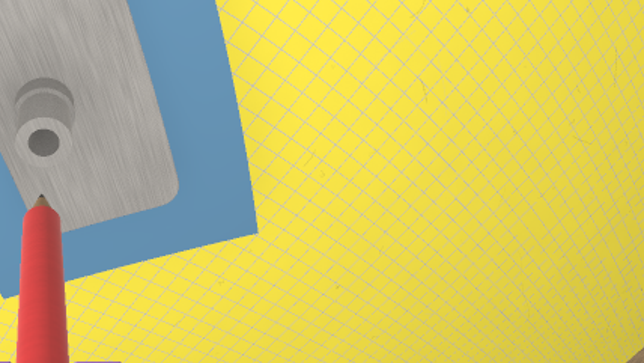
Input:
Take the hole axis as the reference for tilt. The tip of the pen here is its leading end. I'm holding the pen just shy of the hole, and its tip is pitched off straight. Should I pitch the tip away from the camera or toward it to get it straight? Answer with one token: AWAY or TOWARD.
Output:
TOWARD
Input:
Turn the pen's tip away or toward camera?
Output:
toward
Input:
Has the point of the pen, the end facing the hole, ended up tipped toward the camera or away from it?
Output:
Away from it
